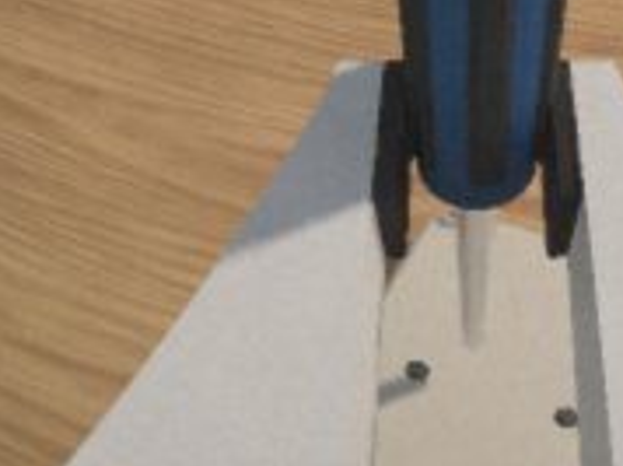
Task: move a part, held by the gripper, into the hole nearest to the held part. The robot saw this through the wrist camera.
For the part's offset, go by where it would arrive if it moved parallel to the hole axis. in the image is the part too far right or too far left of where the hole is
too far right
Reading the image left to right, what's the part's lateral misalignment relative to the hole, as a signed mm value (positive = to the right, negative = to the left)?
+9 mm
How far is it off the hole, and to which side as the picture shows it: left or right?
9 mm to the right
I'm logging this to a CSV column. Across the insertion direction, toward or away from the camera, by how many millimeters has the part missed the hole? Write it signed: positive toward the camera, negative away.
-2
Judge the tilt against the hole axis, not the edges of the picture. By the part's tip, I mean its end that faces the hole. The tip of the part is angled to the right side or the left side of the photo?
It is angled to the right side.
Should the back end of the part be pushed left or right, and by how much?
Right, 5°
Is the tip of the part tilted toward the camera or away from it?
away
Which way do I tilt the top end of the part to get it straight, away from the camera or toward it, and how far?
Away from the camera, 18 degrees
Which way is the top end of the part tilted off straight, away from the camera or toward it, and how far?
Toward the camera, 18 degrees
